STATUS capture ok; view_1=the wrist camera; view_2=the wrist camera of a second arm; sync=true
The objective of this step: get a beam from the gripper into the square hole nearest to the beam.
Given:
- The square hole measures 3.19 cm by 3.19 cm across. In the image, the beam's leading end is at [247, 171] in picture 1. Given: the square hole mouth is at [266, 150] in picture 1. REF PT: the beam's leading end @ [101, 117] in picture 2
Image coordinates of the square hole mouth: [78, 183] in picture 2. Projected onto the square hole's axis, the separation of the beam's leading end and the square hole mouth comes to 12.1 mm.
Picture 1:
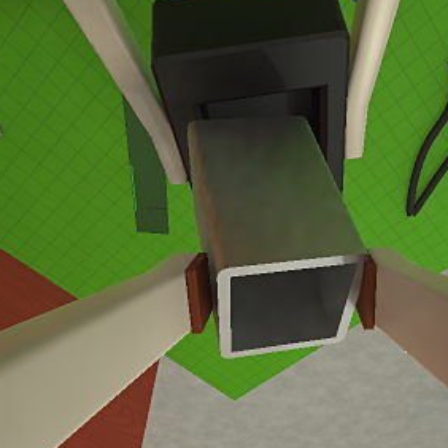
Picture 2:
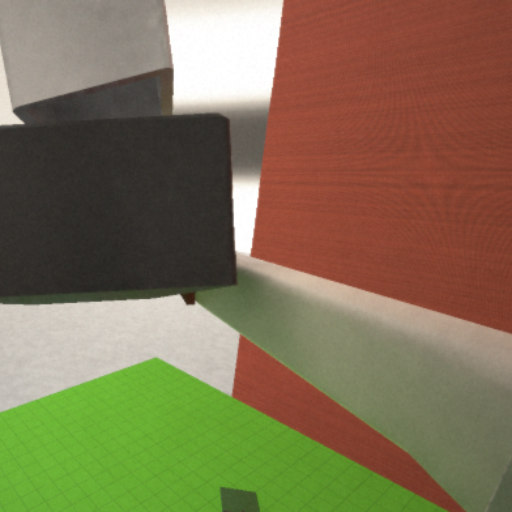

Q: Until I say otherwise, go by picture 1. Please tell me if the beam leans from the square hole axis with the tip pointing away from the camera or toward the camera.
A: Away
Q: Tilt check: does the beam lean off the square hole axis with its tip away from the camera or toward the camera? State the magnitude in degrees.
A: 6° away
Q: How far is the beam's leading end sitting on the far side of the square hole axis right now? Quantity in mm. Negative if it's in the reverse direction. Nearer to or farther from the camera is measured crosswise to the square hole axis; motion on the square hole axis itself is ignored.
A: -4.5
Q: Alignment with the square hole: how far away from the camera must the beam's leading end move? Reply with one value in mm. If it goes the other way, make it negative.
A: +4.5
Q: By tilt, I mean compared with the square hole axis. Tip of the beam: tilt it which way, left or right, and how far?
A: 6° to the right
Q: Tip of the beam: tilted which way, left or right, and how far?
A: 6° to the left
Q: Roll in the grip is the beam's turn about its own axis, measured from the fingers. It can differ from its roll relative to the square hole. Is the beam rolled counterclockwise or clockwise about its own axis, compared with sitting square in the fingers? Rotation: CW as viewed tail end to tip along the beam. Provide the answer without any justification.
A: Clockwise
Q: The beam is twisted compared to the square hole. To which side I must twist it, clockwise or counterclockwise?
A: Counterclockwise
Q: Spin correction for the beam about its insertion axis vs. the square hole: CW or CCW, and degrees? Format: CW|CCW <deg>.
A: CCW 10
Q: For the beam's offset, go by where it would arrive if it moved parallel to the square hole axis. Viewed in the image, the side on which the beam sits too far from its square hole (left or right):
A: Left
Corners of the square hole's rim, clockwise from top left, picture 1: [199, 109], [321, 91], [321, 183], [222, 198]
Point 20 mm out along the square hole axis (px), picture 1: [274, 202]
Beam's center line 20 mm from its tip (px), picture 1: [262, 221]
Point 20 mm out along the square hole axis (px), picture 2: [73, 93]
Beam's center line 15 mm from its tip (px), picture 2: [90, 42]
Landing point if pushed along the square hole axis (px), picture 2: [104, 174]
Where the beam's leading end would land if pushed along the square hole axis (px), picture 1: [243, 140]
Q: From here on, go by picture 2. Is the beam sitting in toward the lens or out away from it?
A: in
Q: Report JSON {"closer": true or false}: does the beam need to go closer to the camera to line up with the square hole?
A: {"closer": false}
